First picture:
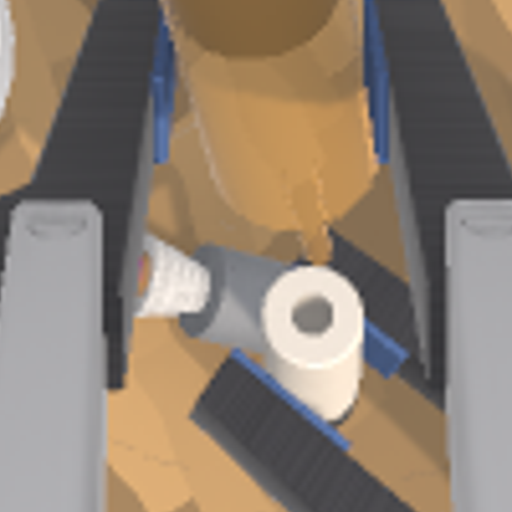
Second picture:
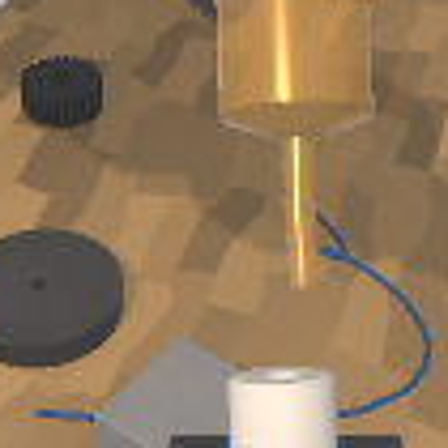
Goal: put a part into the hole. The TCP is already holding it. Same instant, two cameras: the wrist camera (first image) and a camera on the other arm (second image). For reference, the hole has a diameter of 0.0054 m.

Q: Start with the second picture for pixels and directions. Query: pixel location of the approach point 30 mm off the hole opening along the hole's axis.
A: (271, 131)

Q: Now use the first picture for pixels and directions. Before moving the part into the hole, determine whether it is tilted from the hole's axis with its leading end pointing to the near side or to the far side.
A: near side

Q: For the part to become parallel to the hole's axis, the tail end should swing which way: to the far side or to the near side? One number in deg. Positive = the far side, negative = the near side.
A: -5

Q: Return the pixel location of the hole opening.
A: (312, 314)

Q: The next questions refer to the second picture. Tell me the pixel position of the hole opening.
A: (281, 375)

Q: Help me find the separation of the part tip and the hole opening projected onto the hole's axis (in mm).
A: 10 mm

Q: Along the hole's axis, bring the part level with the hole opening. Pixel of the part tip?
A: (306, 372)

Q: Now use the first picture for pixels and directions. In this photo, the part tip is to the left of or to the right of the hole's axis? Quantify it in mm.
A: right, 1 mm

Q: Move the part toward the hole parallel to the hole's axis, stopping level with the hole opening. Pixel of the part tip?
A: (317, 289)

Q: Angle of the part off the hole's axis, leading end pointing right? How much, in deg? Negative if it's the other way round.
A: 8

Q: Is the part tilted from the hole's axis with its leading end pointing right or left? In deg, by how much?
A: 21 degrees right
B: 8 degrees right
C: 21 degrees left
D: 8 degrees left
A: B

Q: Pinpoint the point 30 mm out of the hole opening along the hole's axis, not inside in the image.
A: (314, 203)

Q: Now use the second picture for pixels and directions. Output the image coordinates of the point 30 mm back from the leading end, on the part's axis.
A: (294, 53)

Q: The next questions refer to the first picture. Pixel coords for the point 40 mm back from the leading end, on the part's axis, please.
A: (271, 55)

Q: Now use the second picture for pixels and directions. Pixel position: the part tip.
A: (302, 288)

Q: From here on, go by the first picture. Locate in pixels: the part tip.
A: (318, 253)

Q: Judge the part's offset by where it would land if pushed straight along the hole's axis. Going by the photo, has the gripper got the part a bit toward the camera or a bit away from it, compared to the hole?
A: A bit away from the camera, 3 mm.

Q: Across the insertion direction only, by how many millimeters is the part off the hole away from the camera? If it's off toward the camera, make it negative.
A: +3 mm

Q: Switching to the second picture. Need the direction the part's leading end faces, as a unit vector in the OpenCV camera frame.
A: [0.04, 0.98, -0.18]

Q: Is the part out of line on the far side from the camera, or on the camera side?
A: On the far side from the camera, 1 mm.
